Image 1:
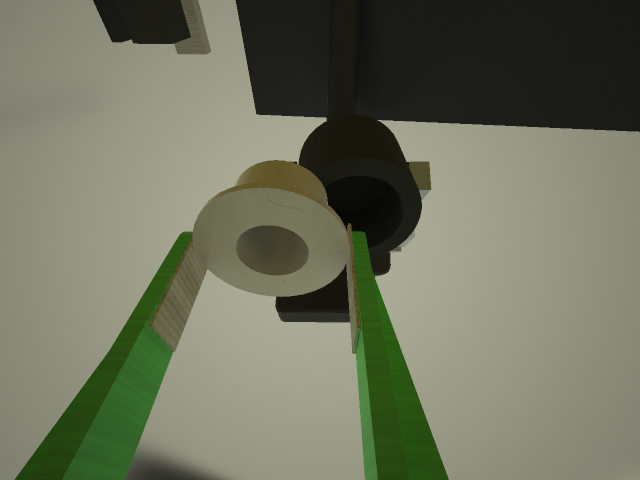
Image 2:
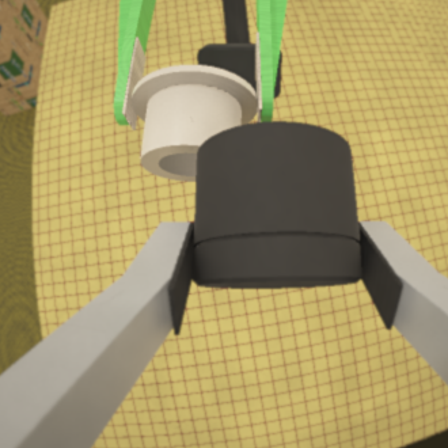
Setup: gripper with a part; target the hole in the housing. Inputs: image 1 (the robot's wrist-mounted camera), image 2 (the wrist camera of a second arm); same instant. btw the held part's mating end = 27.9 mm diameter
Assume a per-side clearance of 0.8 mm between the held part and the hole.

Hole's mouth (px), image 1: x=355, y=217
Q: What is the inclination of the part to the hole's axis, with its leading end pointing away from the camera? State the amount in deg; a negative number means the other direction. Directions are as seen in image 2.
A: 1
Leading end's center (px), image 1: x=281, y=202
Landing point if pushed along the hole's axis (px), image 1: x=281, y=202
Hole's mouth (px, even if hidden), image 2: x=274, y=158
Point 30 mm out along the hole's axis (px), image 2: x=270, y=67
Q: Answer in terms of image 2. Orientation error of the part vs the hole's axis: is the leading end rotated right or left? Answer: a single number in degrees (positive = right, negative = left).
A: -1
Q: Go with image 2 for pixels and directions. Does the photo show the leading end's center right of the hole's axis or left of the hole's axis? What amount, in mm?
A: Left, 22.6 mm
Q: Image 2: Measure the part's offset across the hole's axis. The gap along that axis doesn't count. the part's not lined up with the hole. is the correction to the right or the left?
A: to the right
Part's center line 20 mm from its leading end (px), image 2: x=194, y=104
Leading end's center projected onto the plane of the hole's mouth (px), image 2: x=190, y=167
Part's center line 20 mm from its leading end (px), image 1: x=272, y=251
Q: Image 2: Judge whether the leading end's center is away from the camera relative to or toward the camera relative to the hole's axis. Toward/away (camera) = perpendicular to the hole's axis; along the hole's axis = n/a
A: Away
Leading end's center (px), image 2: x=190, y=165
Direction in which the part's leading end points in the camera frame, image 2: [-0.01, 0.97, -0.23]
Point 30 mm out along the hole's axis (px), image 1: x=365, y=297
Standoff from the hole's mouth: 0.4 mm
